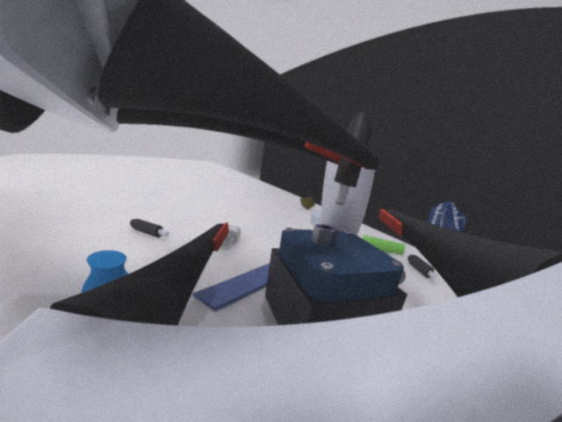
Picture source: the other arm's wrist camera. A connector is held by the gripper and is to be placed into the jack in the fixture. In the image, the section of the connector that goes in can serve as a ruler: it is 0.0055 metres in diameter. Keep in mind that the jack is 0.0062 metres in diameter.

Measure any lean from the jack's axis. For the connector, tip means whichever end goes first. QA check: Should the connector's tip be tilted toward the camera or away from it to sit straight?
The tip should be tilted 10.4° away from the camera.
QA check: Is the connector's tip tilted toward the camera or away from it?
The tip is tilted 10.4° toward the camera.
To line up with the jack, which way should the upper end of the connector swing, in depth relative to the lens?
Toward the lens
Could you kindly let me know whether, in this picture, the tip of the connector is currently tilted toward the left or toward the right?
The tip is tilted toward the left.
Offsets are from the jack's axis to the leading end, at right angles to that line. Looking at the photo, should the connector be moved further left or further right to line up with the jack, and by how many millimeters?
Further left, 4 mm
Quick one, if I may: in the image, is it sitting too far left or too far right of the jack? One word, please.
right
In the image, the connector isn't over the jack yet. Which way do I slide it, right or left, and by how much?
Left, 4 mm
